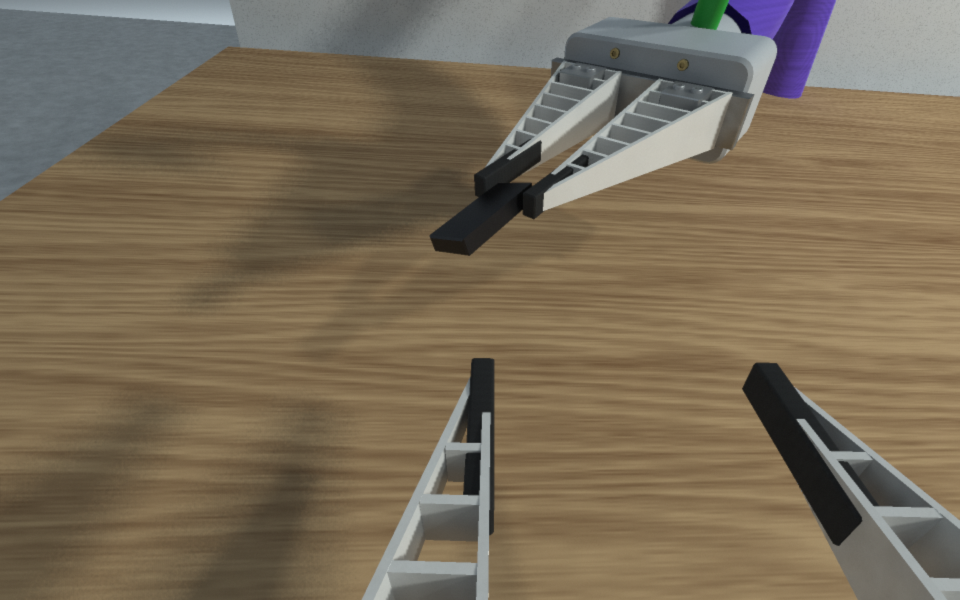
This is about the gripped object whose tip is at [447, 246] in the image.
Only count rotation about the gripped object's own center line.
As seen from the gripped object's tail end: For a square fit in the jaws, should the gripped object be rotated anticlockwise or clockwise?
anticlockwise
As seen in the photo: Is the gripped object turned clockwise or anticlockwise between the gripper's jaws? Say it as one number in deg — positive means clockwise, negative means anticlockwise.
-17
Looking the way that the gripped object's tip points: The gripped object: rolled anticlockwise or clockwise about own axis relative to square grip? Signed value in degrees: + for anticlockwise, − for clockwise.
-17
